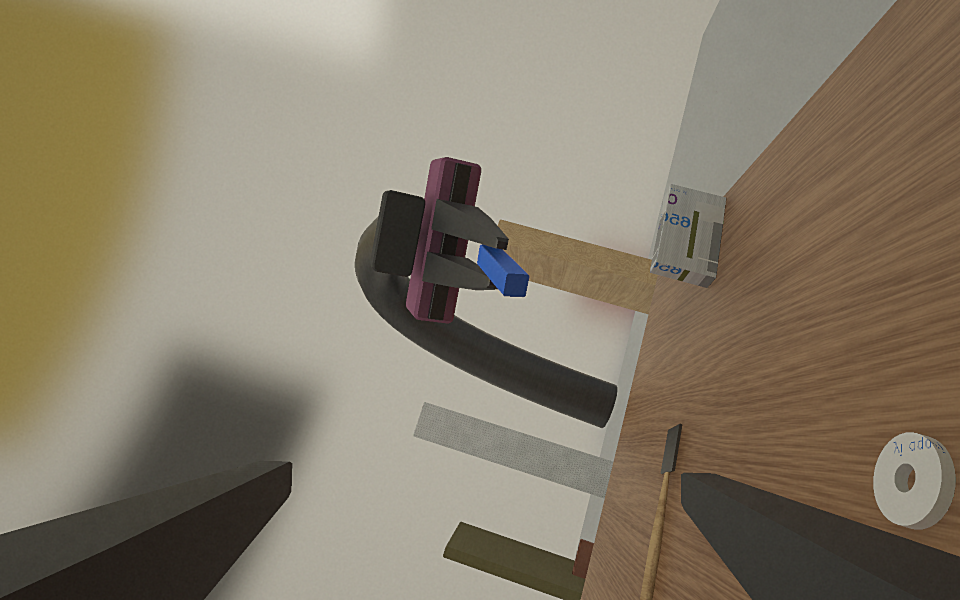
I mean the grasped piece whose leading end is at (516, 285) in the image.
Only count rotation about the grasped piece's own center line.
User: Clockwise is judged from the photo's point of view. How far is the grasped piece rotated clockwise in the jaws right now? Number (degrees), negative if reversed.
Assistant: -6
